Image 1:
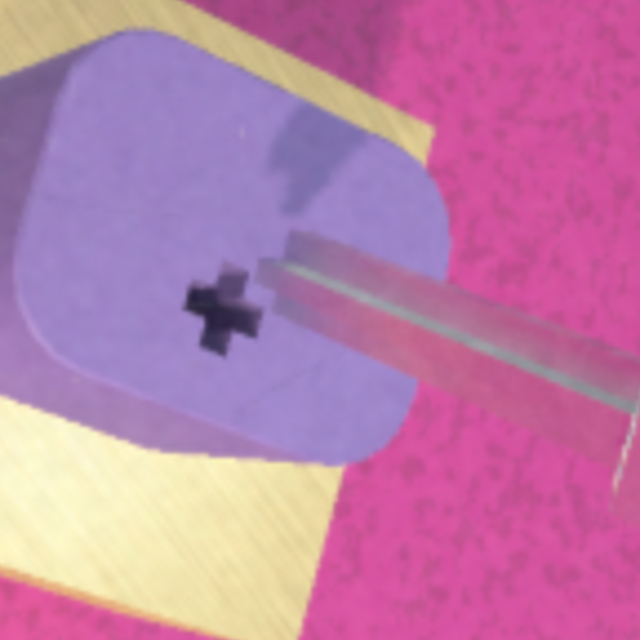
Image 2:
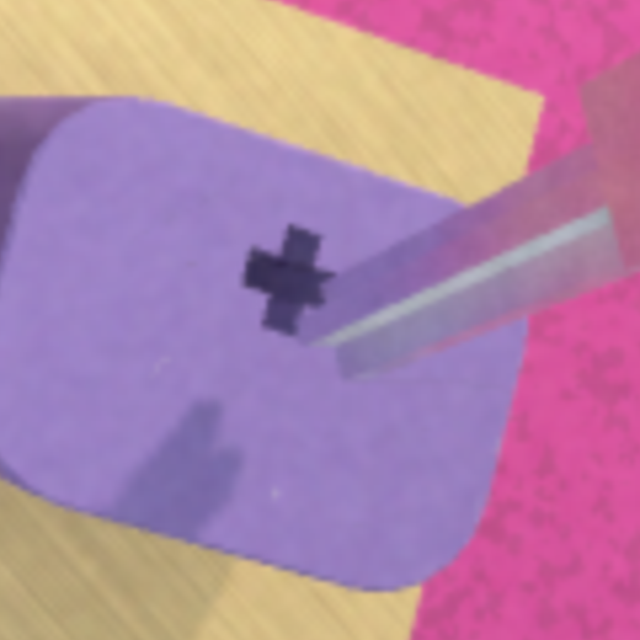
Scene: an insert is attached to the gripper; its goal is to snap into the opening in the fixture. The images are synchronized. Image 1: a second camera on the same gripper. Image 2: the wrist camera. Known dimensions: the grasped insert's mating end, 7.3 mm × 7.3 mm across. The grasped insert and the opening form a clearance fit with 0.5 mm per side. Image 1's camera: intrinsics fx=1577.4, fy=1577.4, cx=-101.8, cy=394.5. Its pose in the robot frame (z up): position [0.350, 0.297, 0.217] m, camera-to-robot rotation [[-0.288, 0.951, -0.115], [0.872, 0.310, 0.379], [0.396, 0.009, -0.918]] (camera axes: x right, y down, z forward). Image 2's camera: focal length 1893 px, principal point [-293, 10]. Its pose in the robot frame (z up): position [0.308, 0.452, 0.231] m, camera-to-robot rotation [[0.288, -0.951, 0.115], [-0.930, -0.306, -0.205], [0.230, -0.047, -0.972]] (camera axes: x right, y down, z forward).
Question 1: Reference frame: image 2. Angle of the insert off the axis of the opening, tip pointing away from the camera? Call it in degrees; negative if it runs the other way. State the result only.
8
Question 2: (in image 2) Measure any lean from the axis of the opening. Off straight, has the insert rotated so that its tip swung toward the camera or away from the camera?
Away from the camera
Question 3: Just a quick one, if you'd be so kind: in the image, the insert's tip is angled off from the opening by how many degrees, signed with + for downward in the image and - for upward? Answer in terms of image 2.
+18°
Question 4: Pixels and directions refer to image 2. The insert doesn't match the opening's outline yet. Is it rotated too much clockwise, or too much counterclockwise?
It's rotated too much counterclockwise.
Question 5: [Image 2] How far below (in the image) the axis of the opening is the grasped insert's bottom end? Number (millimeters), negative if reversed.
3.1
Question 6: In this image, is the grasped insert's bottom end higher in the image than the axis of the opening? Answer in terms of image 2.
no
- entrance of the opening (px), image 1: [224, 308]
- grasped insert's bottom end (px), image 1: [287, 270]
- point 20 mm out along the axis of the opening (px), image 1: [373, 298]
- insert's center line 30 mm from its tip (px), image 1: [561, 384]
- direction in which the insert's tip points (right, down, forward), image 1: [-0.43, -0.33, 0.84]
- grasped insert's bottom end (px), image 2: [342, 332]
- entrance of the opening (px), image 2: [291, 280]
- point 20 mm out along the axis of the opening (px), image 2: [449, 307]
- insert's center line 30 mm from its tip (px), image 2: [577, 223]
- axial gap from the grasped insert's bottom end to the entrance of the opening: 8.1 mm
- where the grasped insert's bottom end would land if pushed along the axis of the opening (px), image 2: [284, 319]
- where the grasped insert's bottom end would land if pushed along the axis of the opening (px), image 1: [231, 275]
